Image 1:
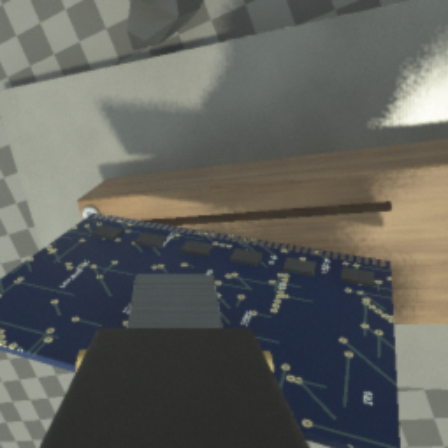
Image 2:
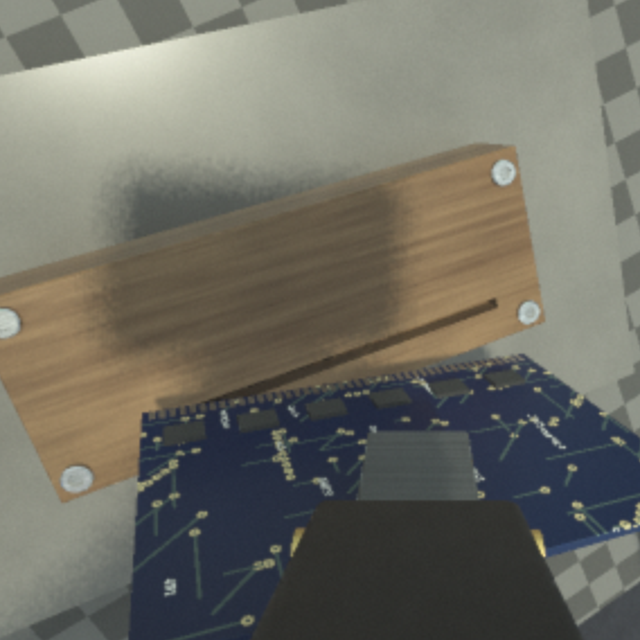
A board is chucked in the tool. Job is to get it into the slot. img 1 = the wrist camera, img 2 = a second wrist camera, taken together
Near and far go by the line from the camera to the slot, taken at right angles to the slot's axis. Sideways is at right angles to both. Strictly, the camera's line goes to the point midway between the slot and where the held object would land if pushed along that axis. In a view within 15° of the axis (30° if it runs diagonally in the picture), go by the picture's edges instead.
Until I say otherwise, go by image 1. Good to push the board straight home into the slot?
Not yet. Roll the board 13 degrees anticlockwise, as seen from its tail end. Then guide it straight in.
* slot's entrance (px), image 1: (238, 217)
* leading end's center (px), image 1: (226, 236)
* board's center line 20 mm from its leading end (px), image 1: (205, 267)
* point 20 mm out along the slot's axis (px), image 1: (222, 245)
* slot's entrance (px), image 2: (337, 360)
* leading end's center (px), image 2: (352, 382)
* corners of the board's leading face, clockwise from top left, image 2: (153, 410), (515, 354), (515, 360), (154, 417)
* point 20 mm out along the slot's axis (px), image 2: (357, 390)
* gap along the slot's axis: 14.9 mm
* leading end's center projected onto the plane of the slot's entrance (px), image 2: (337, 360)
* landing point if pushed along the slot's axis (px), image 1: (238, 216)
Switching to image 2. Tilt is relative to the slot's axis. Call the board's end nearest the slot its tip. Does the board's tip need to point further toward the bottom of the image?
Yes
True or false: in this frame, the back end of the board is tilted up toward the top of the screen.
False
